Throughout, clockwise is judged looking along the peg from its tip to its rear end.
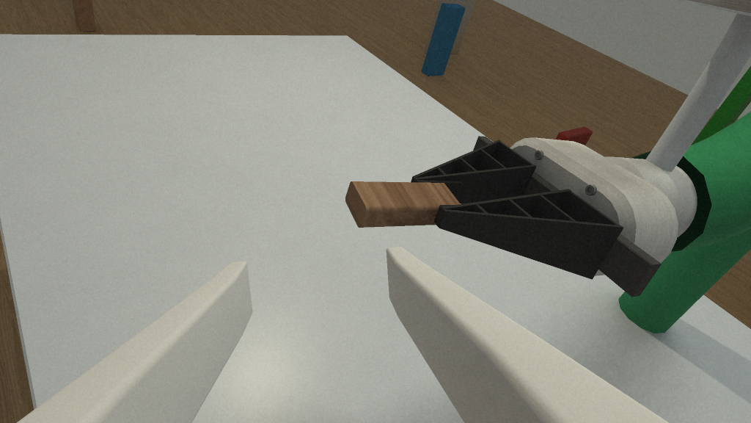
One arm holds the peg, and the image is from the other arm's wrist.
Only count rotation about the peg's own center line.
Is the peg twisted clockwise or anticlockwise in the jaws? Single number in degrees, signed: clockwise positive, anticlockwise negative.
8
